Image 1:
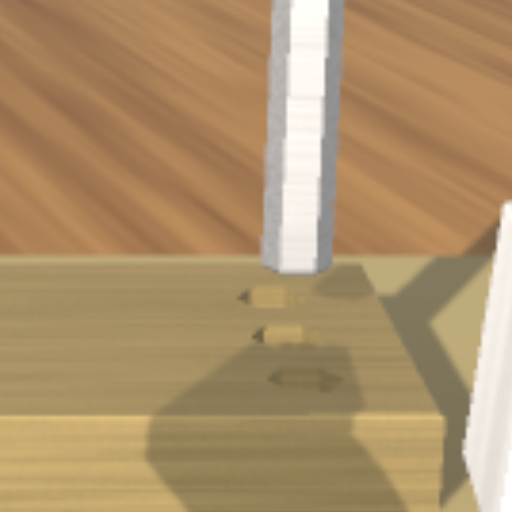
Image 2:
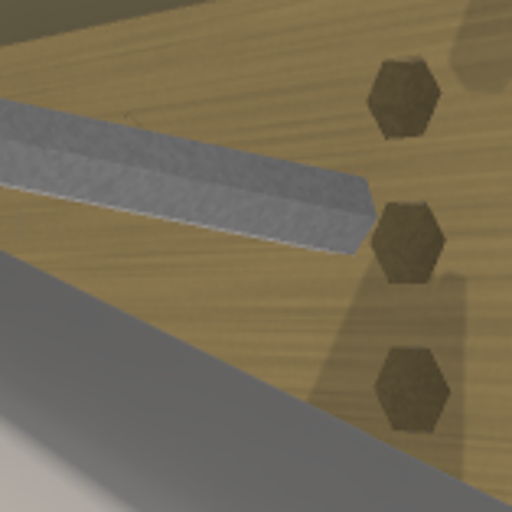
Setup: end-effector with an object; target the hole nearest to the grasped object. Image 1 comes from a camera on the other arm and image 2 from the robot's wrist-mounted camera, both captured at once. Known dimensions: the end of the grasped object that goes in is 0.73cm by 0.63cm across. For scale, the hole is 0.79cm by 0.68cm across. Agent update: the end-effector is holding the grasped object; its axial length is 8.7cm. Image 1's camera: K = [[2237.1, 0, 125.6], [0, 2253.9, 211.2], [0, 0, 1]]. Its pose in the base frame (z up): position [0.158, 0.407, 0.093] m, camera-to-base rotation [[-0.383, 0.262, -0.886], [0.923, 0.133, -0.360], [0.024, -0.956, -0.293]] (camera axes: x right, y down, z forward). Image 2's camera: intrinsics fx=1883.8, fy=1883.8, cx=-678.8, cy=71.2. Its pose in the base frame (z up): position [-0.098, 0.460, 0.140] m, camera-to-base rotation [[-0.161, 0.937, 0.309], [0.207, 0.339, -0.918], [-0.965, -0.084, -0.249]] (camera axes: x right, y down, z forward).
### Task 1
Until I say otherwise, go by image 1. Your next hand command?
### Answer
Swing the object's rear end 6° toward the camera, pivoting on its tip. Roll it 7° counterclockwise, as seen from its rear end. Move the object 1 mm left and 2 mm toward the camera. Then guide it straight in.
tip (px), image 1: (296, 269)
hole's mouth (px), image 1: (287, 336)
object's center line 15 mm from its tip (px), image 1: (303, 125)
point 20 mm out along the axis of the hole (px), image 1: (296, 150)
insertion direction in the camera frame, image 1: [-0.02, 0.96, 0.29]
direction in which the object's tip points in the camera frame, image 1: [-0.03, 0.98, 0.19]
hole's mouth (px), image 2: (407, 241)
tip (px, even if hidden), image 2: (346, 215)
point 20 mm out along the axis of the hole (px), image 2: (201, 226)
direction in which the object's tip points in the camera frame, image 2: [0.95, 0.19, 0.25]
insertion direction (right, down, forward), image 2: [0.96, 0.08, 0.25]
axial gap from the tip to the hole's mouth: 7 mm
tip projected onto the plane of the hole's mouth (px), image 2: (414, 221)
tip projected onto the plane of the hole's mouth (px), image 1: (293, 330)
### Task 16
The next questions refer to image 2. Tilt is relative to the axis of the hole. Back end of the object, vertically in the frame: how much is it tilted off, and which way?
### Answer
6°, up
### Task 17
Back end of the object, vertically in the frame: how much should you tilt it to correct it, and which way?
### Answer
6°, down
